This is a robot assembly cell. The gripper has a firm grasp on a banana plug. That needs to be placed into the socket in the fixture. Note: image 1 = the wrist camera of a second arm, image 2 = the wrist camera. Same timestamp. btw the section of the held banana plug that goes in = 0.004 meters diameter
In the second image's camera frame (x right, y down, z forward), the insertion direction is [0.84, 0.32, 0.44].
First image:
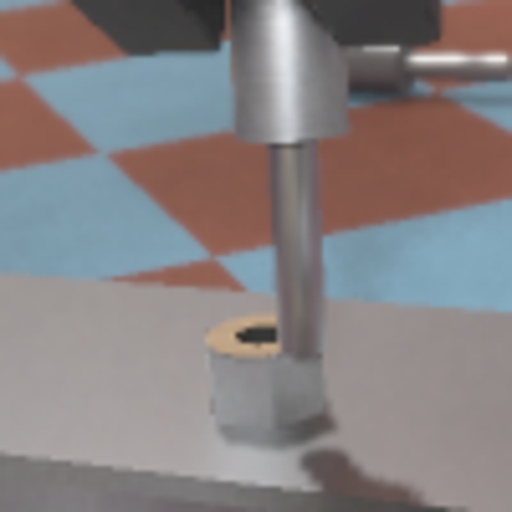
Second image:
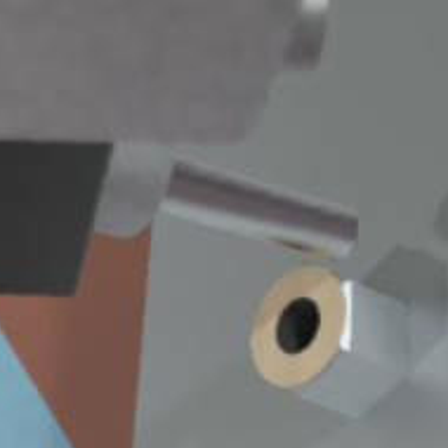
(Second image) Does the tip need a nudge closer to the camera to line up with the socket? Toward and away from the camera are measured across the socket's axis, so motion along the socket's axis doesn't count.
no

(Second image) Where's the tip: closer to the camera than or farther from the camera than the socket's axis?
closer

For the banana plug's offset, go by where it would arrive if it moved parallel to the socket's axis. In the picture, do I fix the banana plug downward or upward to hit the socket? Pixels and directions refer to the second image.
Fix it downward in the picture.

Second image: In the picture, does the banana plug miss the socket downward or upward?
It misses upward in the picture.

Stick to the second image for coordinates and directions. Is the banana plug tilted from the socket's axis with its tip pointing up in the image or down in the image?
up

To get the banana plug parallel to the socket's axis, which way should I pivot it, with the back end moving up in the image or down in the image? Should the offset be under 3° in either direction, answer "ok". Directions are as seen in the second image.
up

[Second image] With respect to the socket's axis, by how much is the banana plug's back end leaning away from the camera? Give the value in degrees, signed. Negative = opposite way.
6

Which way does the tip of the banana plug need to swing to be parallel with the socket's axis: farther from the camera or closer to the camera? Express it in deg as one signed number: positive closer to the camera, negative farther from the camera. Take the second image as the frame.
-6
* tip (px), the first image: [303, 357]
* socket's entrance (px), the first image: [262, 334]
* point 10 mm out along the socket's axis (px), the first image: [252, 221]
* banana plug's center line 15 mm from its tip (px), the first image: [294, 172]
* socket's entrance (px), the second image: [297, 325]
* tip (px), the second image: [347, 236]
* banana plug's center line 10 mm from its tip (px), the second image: [233, 202]
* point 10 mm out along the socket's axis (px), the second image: [197, 285]
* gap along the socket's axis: 0.4 mm
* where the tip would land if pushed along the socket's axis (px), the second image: [351, 237]
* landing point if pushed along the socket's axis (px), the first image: [303, 362]

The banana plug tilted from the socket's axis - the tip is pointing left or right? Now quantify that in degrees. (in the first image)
2° left
